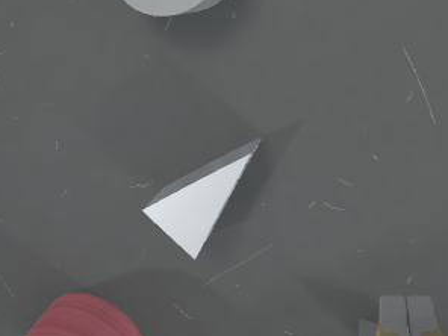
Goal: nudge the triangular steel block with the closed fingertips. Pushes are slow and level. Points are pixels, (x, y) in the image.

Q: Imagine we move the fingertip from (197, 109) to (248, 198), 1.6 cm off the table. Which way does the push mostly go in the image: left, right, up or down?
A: down

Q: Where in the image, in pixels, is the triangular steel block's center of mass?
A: (202, 197)

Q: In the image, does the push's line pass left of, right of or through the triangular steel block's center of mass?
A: Right of it

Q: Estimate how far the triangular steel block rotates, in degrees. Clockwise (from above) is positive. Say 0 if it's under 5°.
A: 49
